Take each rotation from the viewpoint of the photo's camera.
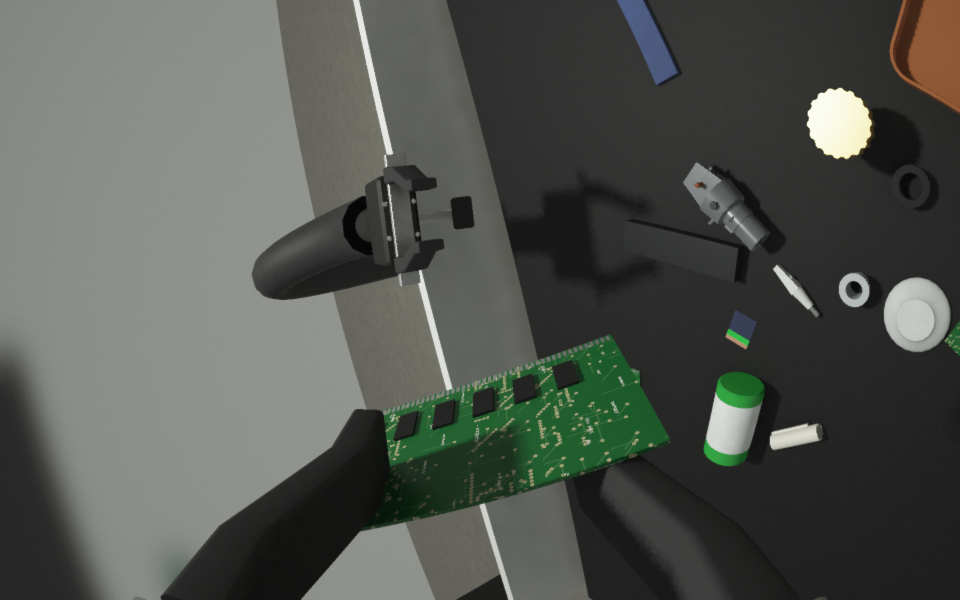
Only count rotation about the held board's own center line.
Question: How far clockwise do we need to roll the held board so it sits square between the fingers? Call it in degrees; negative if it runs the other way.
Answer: 21
